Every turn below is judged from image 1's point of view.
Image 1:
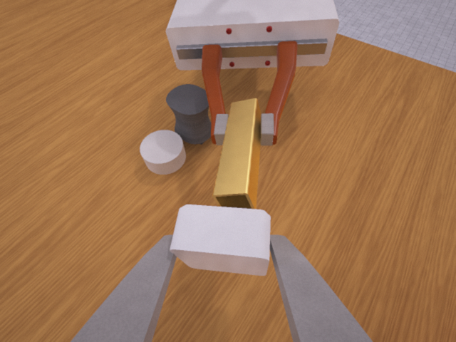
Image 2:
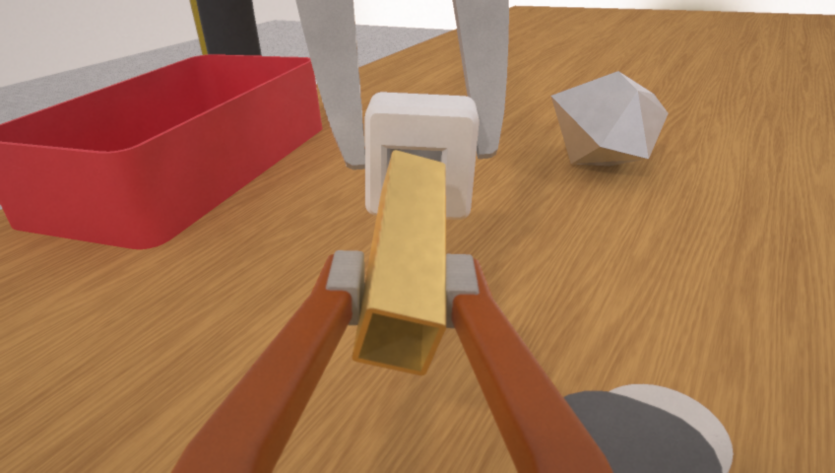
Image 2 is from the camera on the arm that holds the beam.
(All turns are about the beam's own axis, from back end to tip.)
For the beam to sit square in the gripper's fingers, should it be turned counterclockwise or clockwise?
clockwise

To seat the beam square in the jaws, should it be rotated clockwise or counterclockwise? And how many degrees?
clockwise, 13°

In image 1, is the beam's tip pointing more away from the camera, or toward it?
toward
